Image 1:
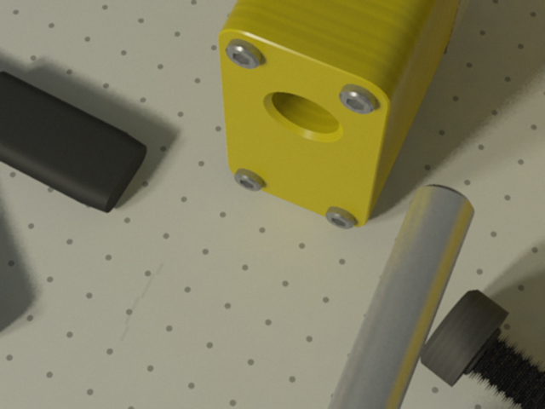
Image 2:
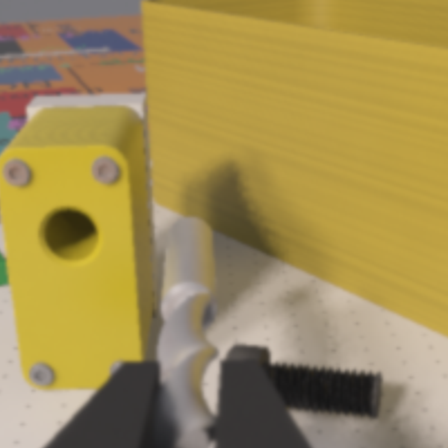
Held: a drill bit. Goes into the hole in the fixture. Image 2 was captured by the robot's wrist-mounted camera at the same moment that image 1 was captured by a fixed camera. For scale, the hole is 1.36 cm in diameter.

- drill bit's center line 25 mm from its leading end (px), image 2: (189, 271)
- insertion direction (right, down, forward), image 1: [0.41, -0.84, 0.35]
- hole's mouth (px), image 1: (302, 117)
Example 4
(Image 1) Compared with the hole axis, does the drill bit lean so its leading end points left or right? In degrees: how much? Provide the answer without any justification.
1 deg left
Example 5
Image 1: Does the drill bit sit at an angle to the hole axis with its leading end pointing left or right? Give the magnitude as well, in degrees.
1 deg left
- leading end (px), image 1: (446, 197)
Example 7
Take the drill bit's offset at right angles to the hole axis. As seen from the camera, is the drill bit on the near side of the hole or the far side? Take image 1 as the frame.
near
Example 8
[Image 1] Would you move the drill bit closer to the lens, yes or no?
No
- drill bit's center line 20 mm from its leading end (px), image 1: (408, 296)
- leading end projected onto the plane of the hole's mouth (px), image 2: (190, 232)
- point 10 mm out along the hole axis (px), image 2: (64, 250)
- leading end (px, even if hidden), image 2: (190, 237)
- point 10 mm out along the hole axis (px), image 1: (280, 163)
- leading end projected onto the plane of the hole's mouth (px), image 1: (455, 178)
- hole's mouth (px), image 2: (70, 236)
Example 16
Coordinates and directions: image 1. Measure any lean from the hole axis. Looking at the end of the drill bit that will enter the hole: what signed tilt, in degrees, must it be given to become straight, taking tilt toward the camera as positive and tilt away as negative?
2°
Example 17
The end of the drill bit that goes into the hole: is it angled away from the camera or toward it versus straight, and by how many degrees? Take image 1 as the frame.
Away from the camera, 2°
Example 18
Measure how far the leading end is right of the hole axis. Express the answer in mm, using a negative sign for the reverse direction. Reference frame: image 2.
28.2
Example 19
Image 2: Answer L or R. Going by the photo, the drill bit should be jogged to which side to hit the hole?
L
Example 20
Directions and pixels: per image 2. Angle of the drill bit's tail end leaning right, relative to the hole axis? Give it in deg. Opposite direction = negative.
1
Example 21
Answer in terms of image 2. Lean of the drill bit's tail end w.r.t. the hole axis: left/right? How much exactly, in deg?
1 deg right
